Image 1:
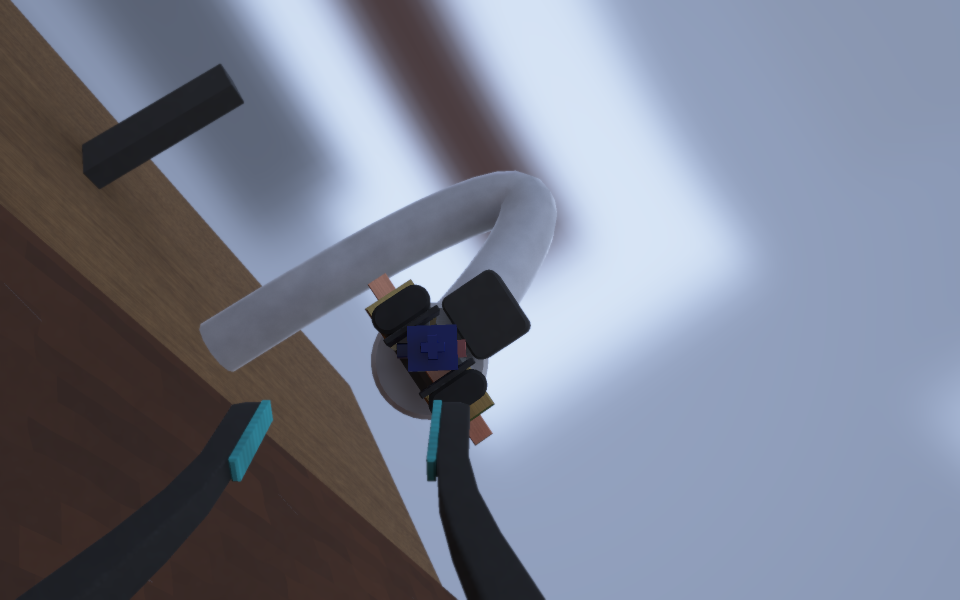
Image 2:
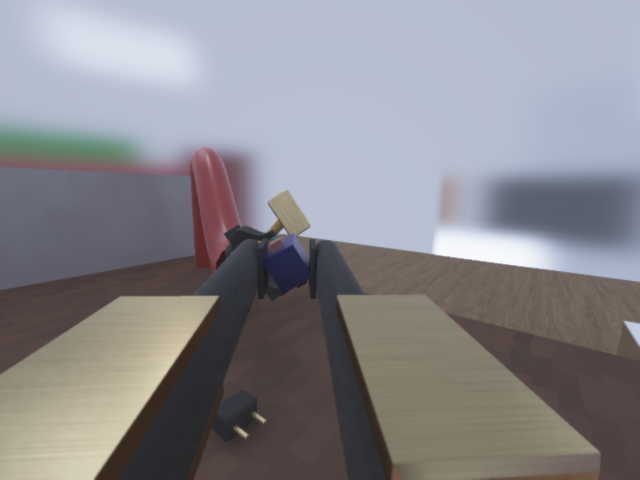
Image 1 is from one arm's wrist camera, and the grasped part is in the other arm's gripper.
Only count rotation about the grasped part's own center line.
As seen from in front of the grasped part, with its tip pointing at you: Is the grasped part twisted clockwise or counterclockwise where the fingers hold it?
Clockwise

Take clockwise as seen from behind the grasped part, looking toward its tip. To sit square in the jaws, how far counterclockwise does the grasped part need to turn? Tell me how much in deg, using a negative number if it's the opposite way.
-32

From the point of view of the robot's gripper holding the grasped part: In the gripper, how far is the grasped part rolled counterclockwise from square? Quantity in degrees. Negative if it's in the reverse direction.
32
